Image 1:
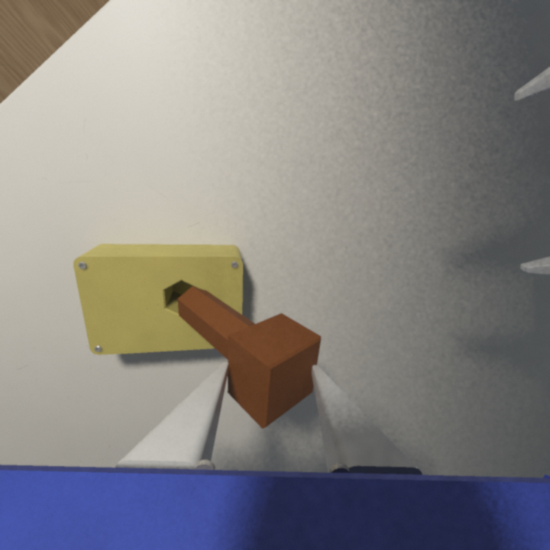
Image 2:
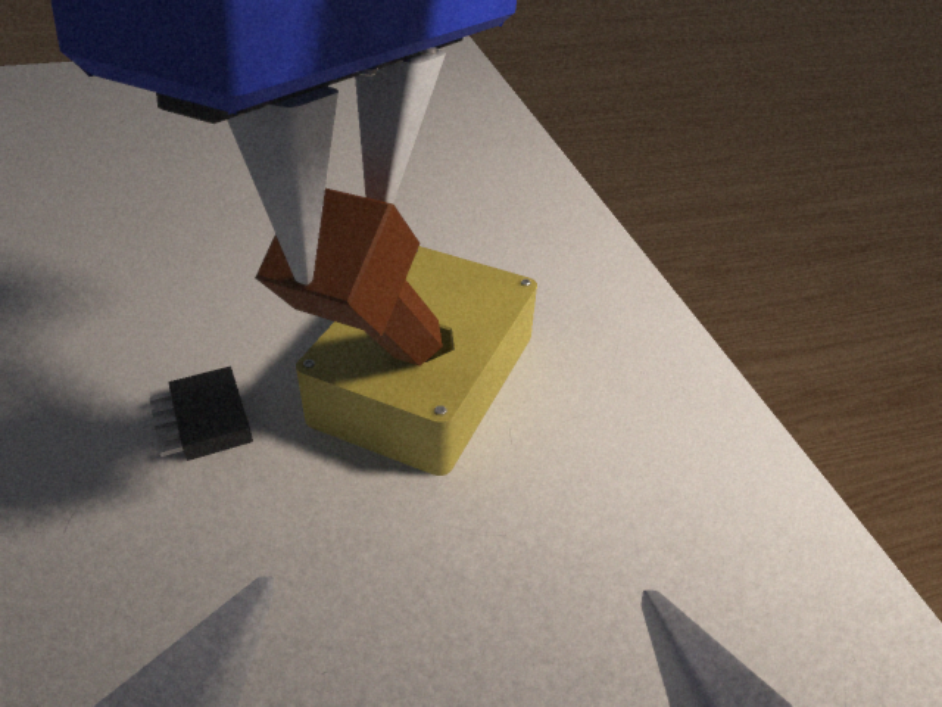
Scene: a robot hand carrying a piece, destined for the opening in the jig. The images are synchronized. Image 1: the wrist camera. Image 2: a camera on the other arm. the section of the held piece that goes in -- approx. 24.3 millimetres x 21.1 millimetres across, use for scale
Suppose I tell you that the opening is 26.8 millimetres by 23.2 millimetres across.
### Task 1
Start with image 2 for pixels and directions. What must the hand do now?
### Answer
Tilt the piece's tail end 17.2° right and 29.1° to the far side, pivoting on its leading end. Move the piece 3 mm right and 6 mm to the far side. Then push it straight in.

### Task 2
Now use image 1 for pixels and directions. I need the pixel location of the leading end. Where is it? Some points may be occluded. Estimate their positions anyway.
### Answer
[192, 302]

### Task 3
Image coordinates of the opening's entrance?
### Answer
[182, 299]

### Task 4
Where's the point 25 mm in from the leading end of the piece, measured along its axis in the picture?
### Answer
[212, 318]

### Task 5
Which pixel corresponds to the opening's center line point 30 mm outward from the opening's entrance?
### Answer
[176, 320]

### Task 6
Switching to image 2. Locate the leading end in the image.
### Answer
[416, 339]

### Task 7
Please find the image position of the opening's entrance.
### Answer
[424, 339]

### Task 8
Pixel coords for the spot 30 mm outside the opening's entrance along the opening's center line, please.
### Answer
[423, 283]

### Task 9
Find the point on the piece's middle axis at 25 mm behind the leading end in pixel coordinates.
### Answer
[397, 318]

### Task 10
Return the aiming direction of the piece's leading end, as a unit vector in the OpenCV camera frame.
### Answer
[0.24, 0.30, 0.92]

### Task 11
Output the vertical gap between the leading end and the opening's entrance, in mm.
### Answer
6 mm

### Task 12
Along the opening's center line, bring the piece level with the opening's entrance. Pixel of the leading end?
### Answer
[417, 349]

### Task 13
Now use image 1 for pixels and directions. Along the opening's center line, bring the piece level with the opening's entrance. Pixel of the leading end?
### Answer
[193, 298]
